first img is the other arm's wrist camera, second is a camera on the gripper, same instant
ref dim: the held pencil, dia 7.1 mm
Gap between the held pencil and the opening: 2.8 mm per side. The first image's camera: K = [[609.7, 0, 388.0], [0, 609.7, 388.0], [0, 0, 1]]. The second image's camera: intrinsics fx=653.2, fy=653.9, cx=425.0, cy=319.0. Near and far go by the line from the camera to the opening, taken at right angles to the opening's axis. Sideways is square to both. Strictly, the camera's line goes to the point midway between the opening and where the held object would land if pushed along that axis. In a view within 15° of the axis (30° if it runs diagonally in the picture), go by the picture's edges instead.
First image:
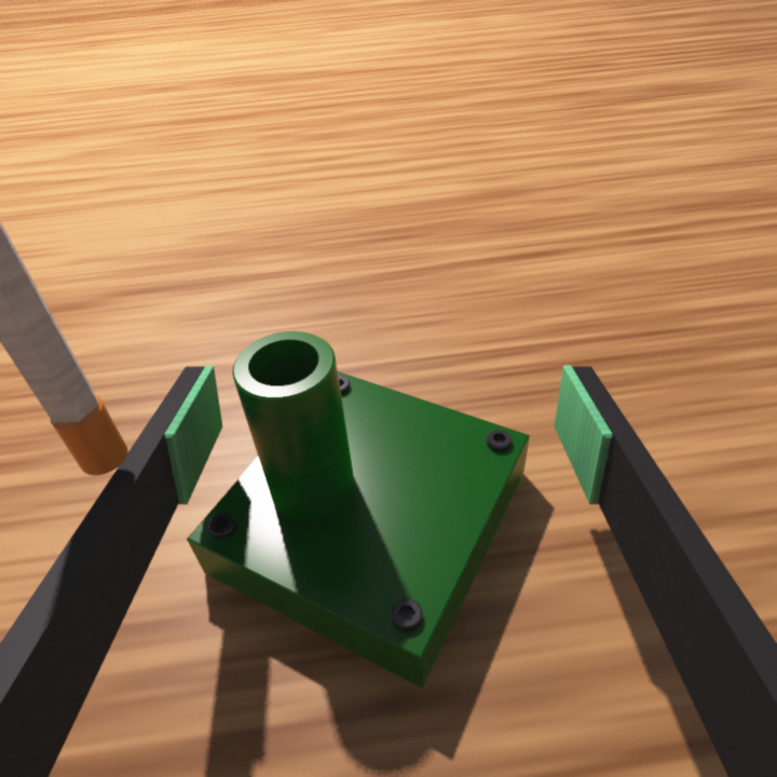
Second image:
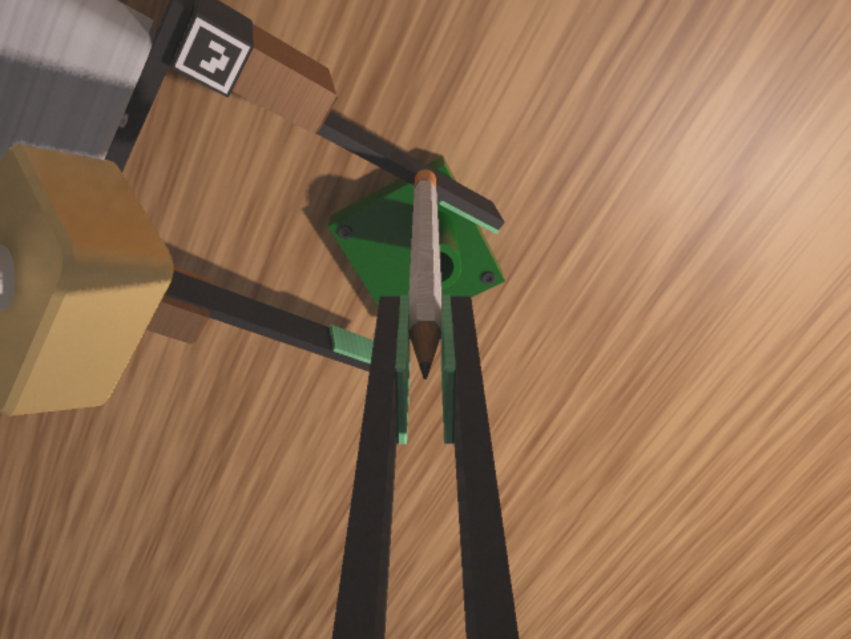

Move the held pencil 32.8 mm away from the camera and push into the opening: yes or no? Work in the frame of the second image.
Yes. It's already straight, so go ahead.
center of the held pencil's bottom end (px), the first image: (106, 460)
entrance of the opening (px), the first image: (283, 362)
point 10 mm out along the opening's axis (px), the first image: (273, 317)
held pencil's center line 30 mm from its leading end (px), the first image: (12, 303)
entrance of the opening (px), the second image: (436, 267)
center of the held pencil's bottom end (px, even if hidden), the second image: (425, 179)
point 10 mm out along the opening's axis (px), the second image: (437, 278)
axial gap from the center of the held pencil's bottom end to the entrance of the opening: 0.2 mm
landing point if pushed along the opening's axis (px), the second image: (425, 178)
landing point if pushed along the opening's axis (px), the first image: (106, 461)

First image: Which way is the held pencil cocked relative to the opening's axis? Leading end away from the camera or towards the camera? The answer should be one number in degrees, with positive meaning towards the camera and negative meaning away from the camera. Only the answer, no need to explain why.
-1
